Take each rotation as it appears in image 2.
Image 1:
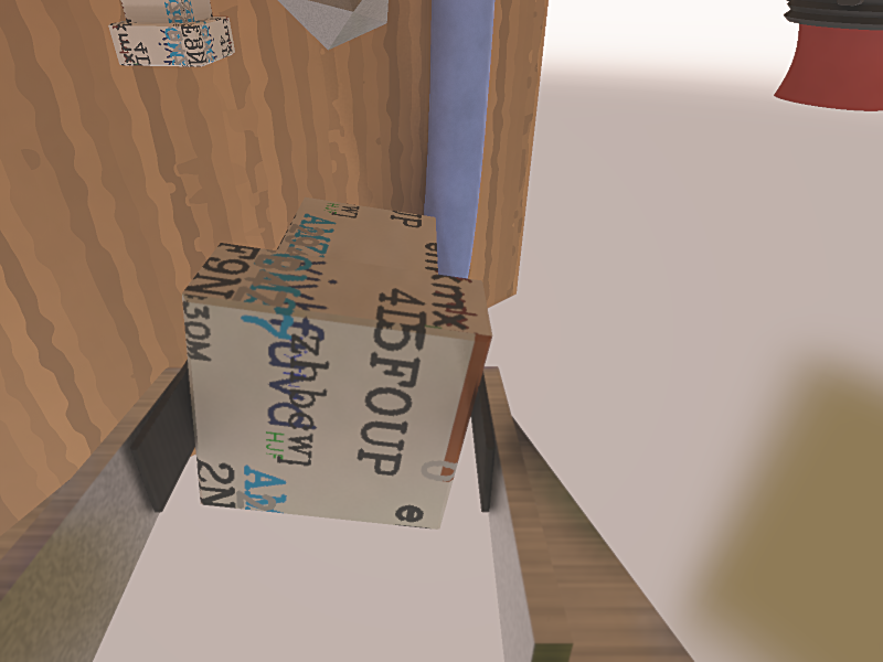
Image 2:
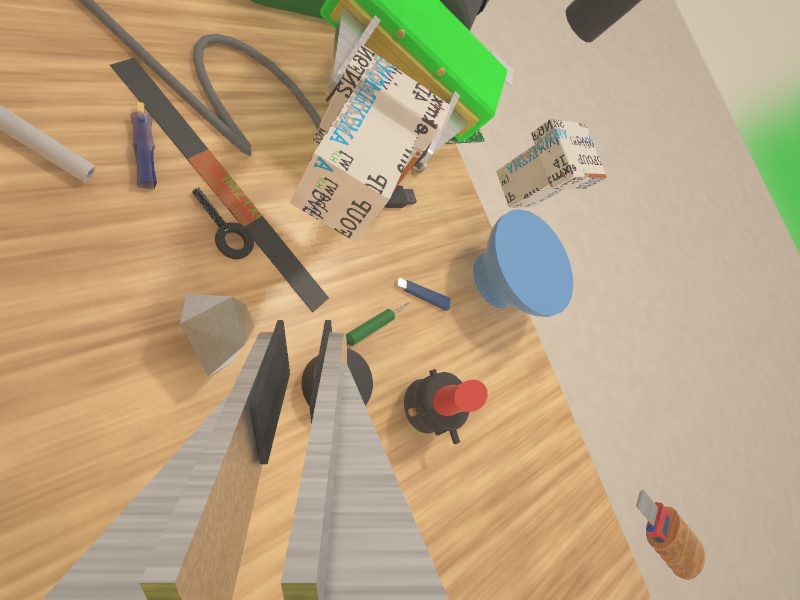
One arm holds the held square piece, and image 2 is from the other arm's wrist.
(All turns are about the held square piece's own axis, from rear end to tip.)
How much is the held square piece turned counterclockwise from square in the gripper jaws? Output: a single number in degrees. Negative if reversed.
9
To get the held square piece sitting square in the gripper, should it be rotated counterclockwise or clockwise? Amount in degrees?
9° clockwise
